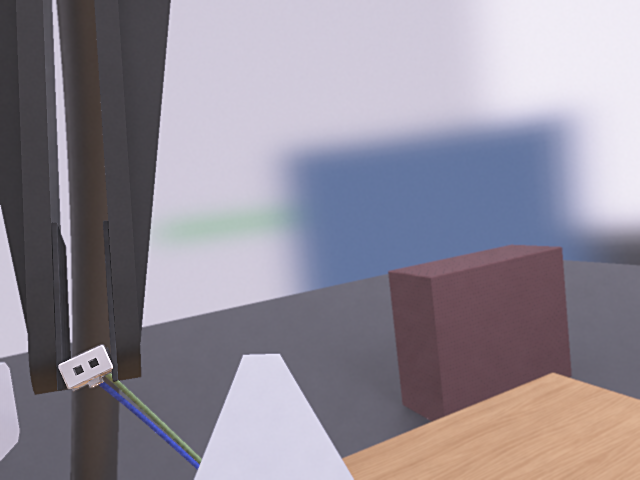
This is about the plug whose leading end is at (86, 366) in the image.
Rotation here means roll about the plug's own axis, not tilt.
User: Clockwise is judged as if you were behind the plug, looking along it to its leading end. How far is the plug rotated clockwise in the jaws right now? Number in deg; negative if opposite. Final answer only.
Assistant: 19
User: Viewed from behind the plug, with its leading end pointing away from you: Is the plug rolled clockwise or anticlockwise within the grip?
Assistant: clockwise
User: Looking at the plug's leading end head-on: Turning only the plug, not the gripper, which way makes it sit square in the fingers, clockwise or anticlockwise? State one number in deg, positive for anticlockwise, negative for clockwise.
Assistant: -19
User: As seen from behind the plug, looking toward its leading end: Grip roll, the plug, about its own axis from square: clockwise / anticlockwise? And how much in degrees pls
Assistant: 19° clockwise
